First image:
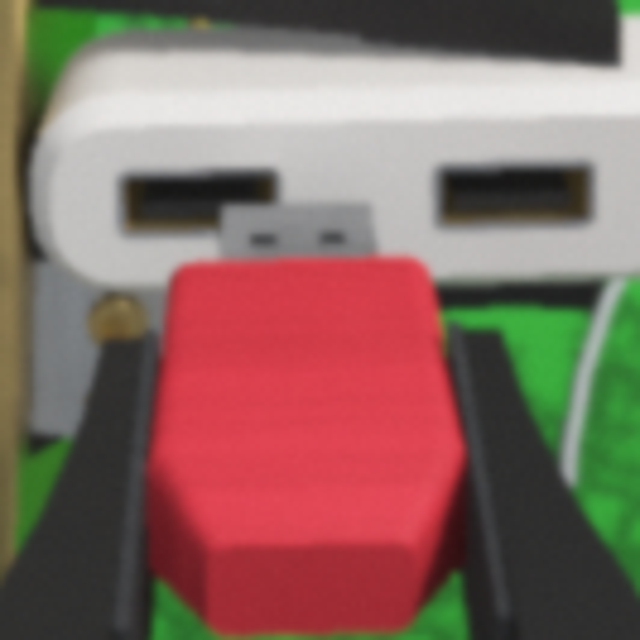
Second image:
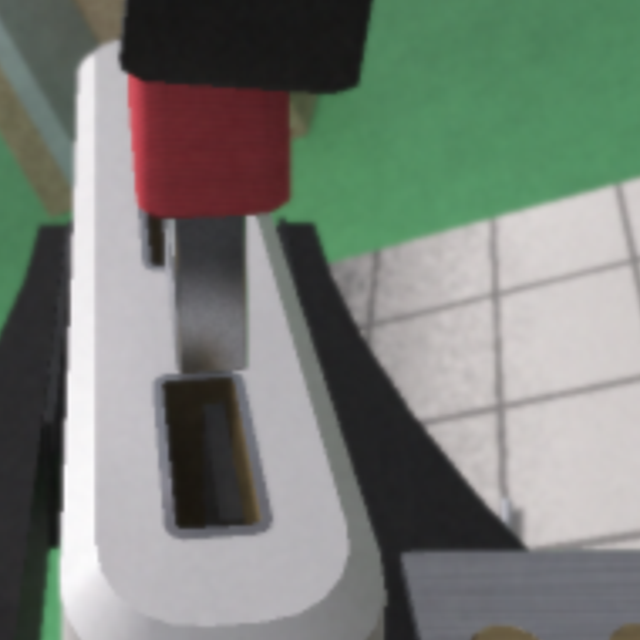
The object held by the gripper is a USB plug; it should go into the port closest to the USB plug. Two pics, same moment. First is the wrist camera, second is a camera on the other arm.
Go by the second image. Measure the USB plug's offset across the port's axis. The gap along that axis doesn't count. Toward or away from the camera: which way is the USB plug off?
Away from the camera
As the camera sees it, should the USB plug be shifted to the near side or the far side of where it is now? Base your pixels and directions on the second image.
the near side
